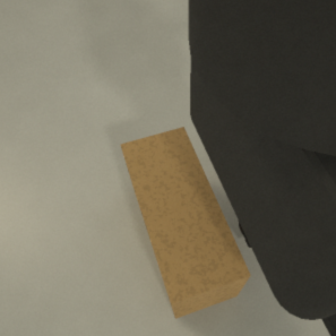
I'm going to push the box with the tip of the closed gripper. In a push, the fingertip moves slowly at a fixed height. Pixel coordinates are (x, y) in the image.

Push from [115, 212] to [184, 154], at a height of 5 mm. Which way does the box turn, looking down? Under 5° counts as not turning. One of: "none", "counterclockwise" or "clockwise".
clockwise
